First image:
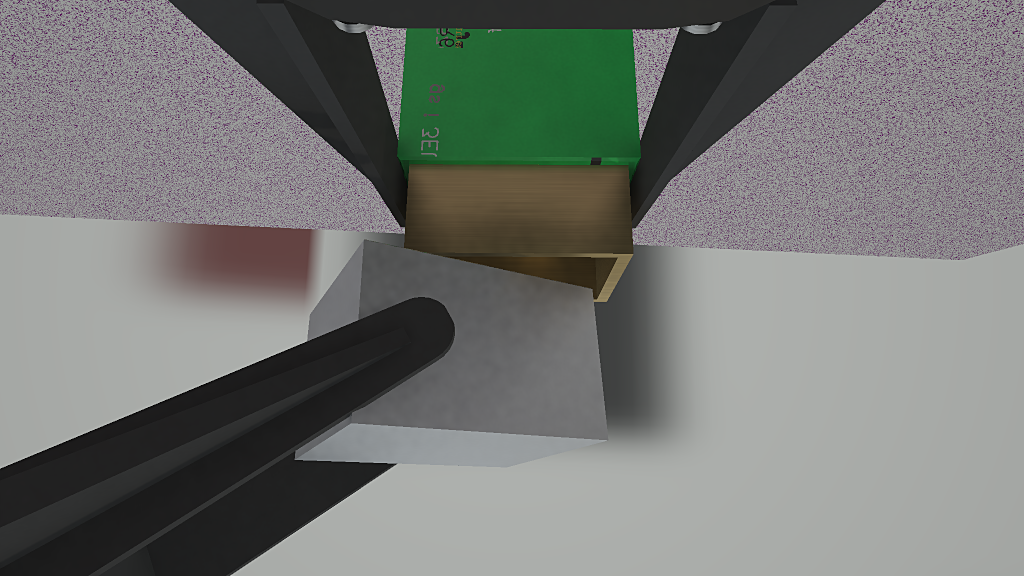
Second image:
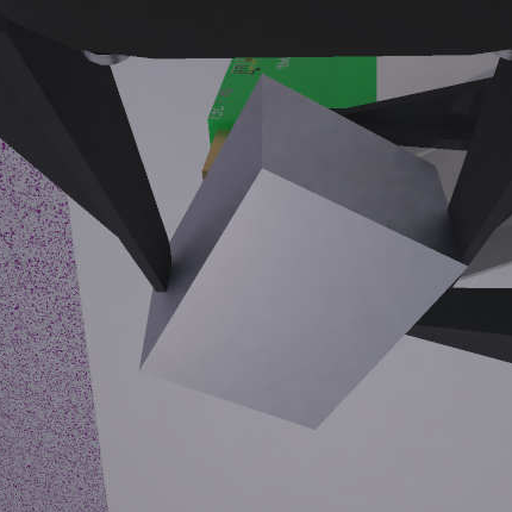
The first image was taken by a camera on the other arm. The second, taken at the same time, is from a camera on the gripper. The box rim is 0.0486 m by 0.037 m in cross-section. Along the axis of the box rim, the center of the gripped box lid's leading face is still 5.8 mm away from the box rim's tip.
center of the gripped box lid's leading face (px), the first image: [447, 301]
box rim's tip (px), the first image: [517, 280]
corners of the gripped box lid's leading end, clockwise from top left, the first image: [363, 238], [592, 287], [502, 342], [309, 313]
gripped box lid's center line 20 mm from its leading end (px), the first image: [447, 384]
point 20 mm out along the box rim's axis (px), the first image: [517, 362]
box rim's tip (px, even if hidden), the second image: [285, 261]
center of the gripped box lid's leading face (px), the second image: [288, 217]
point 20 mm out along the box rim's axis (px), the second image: [276, 313]
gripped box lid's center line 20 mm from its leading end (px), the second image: [291, 274]
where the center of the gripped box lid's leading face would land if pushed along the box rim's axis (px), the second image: [291, 203]
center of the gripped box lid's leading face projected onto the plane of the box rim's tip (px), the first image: [448, 277]
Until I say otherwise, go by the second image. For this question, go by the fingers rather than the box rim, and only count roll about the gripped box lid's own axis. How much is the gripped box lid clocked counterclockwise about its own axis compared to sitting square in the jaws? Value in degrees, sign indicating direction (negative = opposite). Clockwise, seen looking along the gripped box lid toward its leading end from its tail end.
-30
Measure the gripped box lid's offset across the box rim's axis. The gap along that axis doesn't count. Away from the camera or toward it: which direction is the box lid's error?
Toward the camera.
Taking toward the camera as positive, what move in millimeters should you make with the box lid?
-16.6 mm
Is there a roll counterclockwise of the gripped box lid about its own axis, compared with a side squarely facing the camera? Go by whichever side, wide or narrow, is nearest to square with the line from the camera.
no
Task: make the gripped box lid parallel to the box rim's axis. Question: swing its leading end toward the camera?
no
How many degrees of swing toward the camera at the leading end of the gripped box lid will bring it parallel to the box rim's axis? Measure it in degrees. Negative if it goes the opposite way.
-2
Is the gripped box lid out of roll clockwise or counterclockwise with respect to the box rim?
clockwise
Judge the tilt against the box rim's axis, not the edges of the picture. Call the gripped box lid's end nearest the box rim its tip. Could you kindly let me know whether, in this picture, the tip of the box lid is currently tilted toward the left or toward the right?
The tip is tilted toward the left.
